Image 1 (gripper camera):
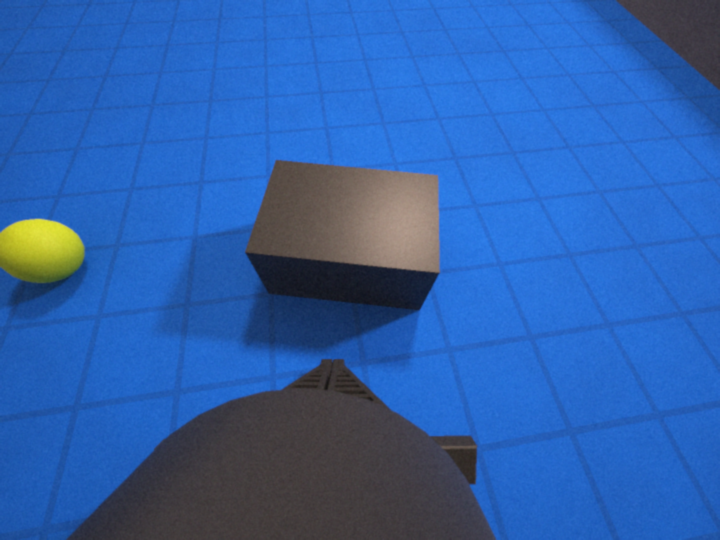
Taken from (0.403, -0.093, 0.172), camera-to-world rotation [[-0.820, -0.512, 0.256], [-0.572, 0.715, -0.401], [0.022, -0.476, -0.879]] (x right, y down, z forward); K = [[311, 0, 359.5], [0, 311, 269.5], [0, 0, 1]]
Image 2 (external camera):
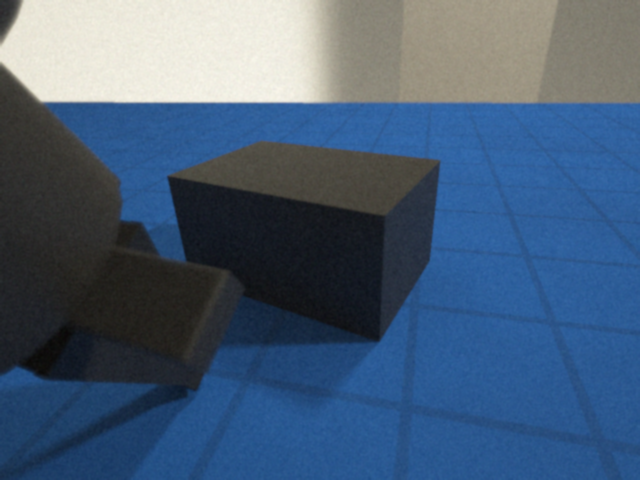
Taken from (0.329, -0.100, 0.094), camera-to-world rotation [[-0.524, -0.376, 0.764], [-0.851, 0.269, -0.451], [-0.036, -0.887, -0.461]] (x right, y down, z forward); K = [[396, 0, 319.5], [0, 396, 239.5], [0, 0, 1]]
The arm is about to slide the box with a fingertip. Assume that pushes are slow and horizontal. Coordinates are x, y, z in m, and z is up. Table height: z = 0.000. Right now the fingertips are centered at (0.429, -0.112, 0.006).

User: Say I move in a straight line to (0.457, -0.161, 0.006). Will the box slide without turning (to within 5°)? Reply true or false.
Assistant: true
